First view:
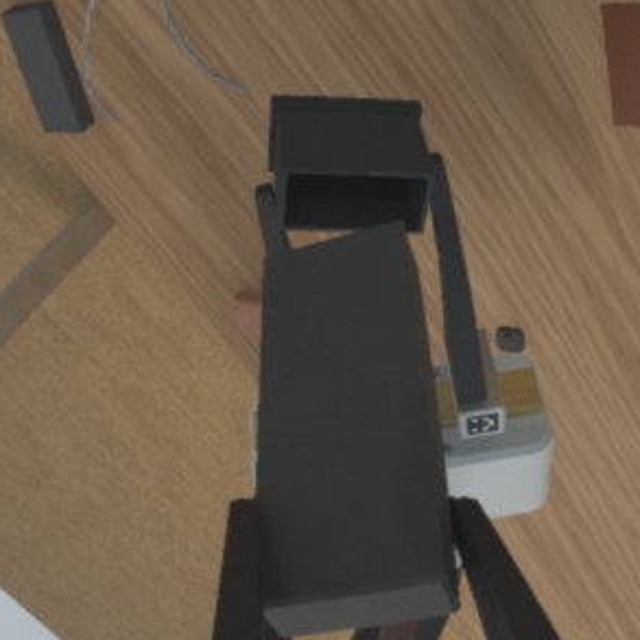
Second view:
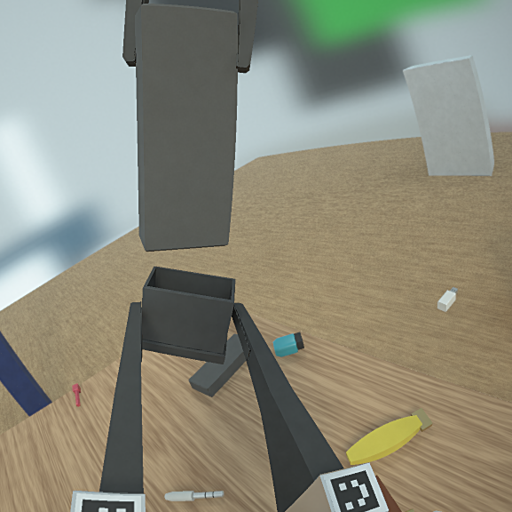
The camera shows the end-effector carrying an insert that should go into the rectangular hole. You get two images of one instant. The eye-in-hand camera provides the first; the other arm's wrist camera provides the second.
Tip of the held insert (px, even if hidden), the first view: (341, 258)
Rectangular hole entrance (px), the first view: (355, 202)
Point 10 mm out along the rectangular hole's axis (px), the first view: (359, 226)
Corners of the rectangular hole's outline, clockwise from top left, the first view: (287, 173), (429, 178), (418, 230), (283, 227)
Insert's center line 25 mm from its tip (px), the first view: (345, 329)
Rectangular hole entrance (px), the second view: (191, 282)
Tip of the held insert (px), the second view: (182, 242)
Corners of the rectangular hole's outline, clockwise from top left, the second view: (156, 267), (232, 279), (231, 299), (146, 285)
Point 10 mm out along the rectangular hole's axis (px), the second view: (193, 263)
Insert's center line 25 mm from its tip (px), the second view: (184, 186)
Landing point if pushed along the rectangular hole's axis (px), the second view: (178, 283)
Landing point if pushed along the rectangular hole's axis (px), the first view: (333, 208)
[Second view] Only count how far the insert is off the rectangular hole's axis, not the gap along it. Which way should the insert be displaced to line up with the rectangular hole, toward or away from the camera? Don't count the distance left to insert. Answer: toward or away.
away
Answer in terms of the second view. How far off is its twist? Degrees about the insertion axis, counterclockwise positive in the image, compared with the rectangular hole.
+24
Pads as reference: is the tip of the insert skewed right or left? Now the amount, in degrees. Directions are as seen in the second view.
3° right
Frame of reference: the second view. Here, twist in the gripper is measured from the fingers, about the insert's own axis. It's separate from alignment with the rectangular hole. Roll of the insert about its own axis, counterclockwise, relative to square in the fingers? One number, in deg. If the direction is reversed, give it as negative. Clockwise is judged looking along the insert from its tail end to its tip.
24
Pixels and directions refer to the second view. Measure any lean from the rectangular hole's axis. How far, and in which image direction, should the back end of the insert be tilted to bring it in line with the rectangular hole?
3° to the right
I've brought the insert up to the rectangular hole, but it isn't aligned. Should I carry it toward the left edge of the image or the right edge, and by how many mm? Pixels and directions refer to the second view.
The right edge, 5.9 mm
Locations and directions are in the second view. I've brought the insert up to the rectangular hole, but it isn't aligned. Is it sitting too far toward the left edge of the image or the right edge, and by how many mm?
The left edge, 5.9 mm
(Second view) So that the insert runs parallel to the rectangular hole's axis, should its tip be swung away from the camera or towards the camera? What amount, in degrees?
0°
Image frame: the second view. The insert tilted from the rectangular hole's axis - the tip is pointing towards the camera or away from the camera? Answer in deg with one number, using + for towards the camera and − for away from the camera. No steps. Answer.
0
